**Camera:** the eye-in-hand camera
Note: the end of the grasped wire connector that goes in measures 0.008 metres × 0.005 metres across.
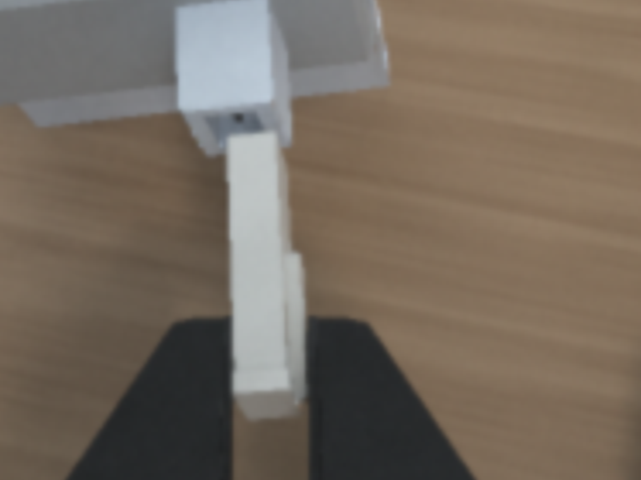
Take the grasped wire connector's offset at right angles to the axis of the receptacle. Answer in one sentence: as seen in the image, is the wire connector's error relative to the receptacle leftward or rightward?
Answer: Its error is rightward.
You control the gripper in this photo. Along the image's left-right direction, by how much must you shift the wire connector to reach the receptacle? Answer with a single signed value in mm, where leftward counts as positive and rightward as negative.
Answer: +2.1 mm
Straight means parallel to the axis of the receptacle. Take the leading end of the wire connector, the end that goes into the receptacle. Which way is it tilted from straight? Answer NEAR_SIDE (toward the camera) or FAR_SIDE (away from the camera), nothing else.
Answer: FAR_SIDE
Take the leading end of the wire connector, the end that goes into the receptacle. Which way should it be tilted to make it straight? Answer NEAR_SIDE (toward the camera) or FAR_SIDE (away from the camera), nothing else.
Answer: NEAR_SIDE
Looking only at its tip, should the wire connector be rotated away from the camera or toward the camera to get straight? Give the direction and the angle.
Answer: Toward the camera, 4°
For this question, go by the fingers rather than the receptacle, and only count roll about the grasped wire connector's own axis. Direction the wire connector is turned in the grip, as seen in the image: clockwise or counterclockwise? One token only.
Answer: counterclockwise
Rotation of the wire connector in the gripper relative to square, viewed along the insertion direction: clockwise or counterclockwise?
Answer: Counterclockwise
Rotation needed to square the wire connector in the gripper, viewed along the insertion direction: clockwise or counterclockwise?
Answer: Clockwise
